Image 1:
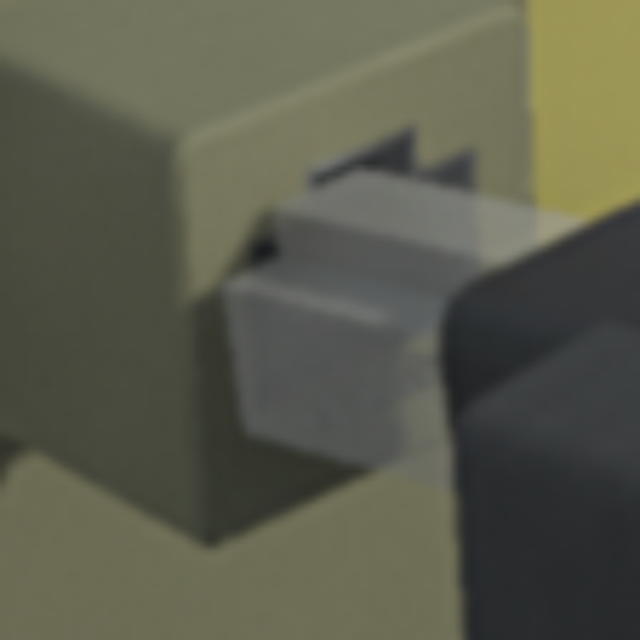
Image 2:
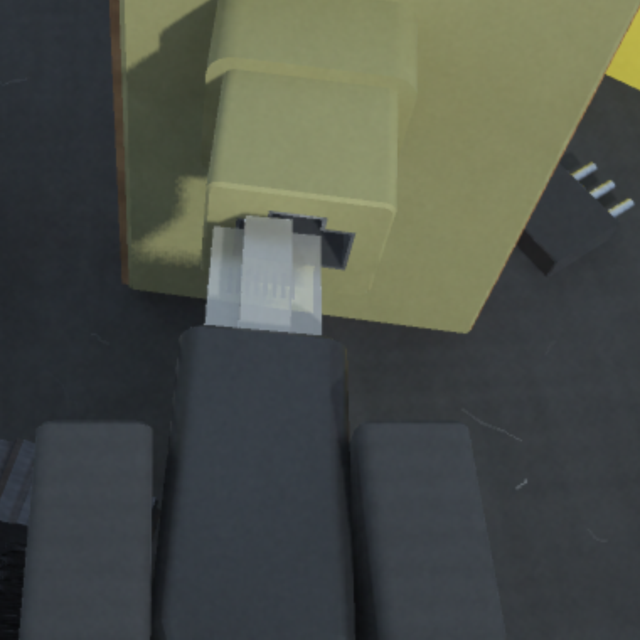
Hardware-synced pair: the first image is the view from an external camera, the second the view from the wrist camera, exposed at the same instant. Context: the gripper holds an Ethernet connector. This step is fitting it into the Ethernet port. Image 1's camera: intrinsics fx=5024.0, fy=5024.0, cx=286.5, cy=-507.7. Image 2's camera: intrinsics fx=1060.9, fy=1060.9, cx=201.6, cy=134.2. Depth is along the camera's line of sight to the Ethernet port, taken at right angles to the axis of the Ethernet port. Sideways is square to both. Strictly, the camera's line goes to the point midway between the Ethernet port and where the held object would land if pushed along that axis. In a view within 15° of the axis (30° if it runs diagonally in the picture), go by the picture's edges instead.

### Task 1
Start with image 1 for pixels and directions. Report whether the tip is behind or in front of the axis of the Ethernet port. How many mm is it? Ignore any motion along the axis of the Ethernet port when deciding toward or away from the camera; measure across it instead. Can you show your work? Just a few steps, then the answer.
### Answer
Image 1: tip at [330, 308], Ethernet port at [367, 276]
Image 2: tip at [264, 248], Ethernet port at [292, 244]
Let g be the gap along the axis, d the offset away from image 1's camera, and s the offset downward in image 1
s ≈ 1.9 mm
In image 1 it looks -0.8 mm out along the axis: 0.73 g + 0.68 d = -0.8
In image 2 it looks -3.0 mm across the axis (right is positive): 0.74 d - 0.67 s = -3.0
Solving: g = 1.1 mm, d = -2.3 mm
=> In front, 2.3 mm
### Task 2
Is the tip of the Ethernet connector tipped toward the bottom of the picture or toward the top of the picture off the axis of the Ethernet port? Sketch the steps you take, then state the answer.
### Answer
Tip at [330, 308]
10 mm back along its center line: [496, 351]
If it were straight, that would be at [491, 388]
The difference has a component of 35.2 px toward the top of the picture
At about 24.7 px/mm, that's 35.2 / 24.7 = 1.4 mm
Its back end leans asin(1.4 / 10) = 8° that way, so its tip points toward the bottom of the picture
=> Down
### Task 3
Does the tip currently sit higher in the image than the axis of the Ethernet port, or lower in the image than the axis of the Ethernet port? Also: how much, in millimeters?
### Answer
Lower, 1.9 mm
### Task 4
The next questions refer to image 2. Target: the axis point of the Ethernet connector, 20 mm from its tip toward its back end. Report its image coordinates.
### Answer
[257, 408]
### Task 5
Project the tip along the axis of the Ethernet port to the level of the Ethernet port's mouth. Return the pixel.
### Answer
[265, 241]
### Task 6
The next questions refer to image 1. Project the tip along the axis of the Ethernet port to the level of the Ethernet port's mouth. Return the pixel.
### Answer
[314, 300]
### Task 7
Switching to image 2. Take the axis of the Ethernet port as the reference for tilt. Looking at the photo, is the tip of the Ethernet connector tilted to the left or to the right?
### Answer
To the left.
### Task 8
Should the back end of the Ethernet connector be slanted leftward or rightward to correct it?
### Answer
It should be slanted leftward.
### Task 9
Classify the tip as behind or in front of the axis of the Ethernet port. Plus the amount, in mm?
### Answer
In front, 0.1 mm
